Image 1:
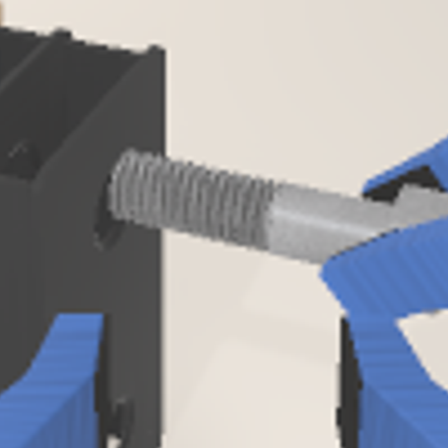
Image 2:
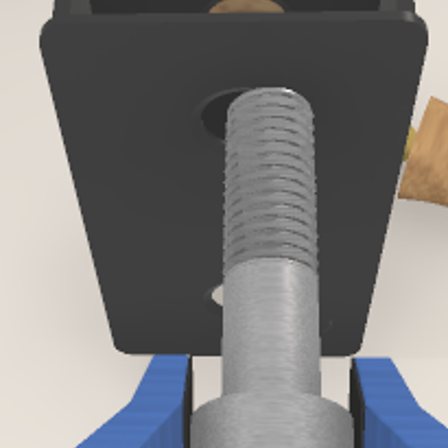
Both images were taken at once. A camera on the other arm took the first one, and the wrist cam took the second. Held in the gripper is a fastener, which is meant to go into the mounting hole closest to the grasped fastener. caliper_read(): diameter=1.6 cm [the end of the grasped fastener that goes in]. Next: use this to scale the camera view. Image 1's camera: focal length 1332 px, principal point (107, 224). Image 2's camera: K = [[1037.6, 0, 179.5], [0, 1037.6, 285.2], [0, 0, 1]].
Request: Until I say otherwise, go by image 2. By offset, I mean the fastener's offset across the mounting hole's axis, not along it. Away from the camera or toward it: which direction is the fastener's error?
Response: Toward the camera.
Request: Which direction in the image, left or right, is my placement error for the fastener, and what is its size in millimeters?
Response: Right, 4.4 mm
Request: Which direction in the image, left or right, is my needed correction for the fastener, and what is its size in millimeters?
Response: Left, 4.4 mm
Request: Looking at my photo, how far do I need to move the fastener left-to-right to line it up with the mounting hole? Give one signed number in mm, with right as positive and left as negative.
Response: -4.4 mm
